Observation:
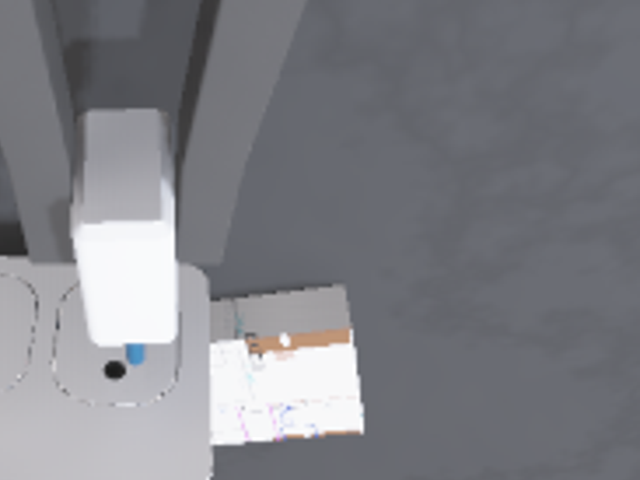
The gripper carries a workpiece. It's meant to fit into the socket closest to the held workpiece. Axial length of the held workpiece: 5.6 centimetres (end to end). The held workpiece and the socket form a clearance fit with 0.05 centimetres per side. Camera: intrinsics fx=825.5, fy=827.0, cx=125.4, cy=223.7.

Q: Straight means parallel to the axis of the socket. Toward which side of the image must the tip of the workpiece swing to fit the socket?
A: Left

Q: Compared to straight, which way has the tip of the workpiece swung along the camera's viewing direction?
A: Away from the camera

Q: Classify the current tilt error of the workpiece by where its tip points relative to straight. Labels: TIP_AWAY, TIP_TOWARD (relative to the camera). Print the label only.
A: TIP_AWAY

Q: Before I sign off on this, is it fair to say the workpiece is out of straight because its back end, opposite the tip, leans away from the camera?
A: No

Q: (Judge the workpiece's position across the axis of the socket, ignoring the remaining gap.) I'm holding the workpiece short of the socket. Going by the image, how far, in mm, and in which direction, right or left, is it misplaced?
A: 4.5 mm, right

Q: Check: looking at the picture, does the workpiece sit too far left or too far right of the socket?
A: Too far right
